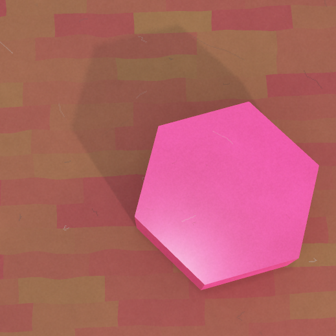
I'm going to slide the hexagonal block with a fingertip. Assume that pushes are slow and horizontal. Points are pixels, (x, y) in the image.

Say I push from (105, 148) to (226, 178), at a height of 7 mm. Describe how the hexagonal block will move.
It slides, and turns clockwise by about 45° (seen from above).
